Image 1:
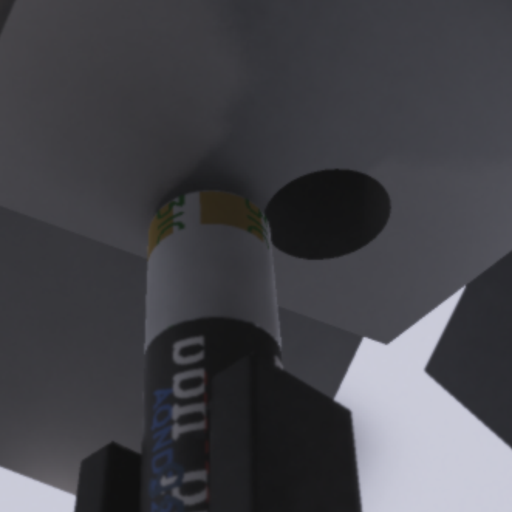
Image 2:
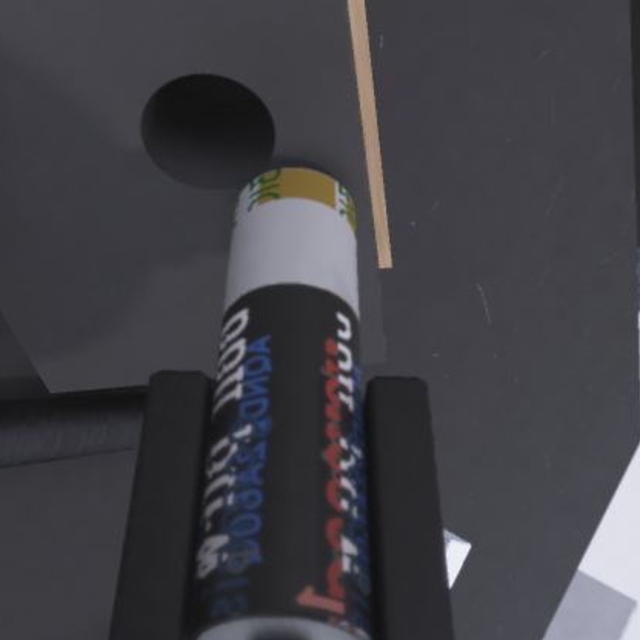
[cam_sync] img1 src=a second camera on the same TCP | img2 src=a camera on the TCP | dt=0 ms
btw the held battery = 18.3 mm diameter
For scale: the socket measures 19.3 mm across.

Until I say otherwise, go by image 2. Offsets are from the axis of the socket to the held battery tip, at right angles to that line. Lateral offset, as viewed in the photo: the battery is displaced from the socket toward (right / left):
Right
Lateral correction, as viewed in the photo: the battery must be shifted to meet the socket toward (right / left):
Left
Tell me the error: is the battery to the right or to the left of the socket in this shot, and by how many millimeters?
To the right, 13.7 millimeters
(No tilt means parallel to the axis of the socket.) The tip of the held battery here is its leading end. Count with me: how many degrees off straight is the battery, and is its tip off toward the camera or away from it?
2 degrees, toward the camera.
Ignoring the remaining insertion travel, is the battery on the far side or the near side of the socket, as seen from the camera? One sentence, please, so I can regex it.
It is on the far side.
